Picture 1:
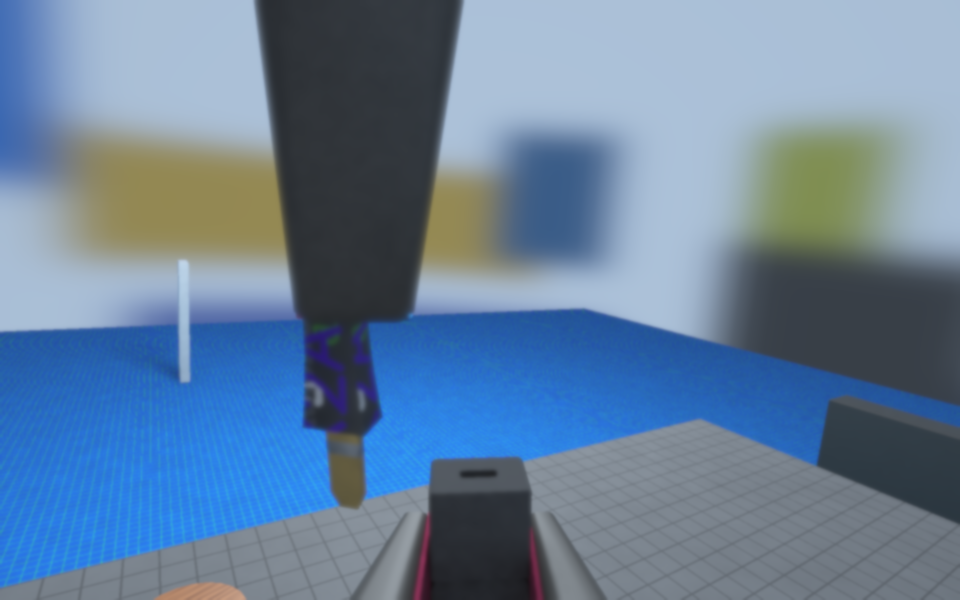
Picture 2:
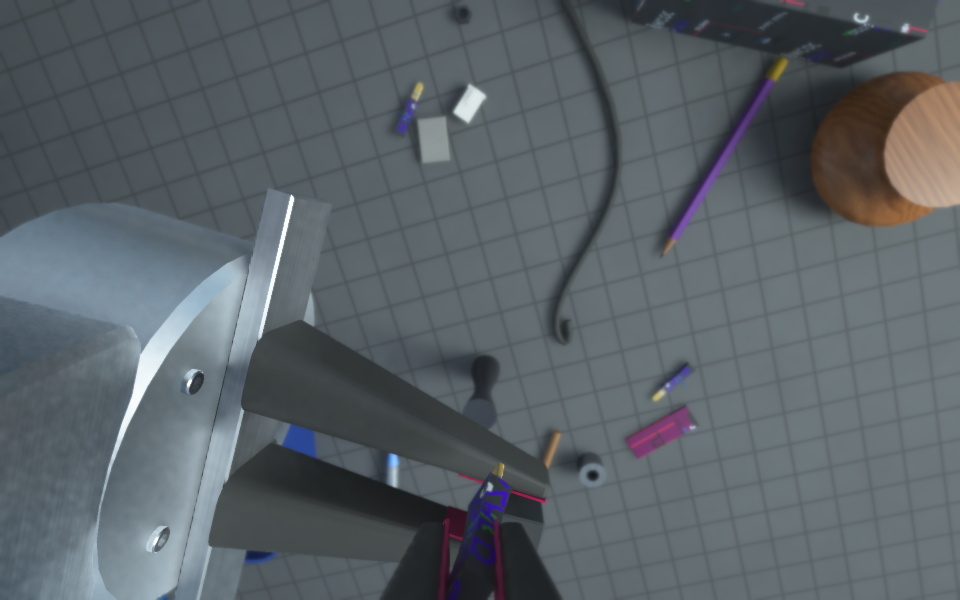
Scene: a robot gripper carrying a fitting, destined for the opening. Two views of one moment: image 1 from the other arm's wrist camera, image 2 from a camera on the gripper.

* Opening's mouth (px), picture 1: (478, 473)
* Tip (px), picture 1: (349, 506)
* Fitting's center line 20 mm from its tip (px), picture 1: (338, 353)
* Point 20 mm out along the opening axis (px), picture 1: (478, 333)
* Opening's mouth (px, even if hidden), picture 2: (513, 548)
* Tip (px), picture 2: (497, 468)
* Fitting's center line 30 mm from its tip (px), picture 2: (474, 560)
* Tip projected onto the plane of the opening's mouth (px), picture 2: (497, 467)
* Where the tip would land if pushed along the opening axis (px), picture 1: (349, 507)
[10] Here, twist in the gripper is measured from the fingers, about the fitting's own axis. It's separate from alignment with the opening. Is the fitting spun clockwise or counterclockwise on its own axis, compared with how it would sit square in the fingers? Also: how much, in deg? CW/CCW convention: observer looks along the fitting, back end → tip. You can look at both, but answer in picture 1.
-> Clockwise, 31 degrees
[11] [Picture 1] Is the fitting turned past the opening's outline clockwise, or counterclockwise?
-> clockwise
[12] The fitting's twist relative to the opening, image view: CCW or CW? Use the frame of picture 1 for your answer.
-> CW
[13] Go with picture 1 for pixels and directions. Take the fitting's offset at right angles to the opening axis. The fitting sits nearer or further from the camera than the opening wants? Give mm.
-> Nearer, 6 mm.
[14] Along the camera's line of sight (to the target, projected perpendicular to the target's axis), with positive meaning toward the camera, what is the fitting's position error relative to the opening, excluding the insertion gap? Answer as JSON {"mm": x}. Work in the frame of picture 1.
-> {"mm": 6}
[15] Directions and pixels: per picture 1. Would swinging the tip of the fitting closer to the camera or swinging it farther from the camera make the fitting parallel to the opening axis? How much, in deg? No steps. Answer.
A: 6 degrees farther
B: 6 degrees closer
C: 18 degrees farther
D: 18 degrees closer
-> B
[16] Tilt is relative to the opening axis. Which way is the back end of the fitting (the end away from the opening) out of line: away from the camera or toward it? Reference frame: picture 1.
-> Toward it
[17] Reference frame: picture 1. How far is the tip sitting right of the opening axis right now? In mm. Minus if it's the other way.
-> -17
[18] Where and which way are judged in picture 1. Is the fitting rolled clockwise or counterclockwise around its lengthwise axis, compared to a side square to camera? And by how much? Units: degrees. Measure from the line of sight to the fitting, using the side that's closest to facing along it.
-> Clockwise, 31 degrees
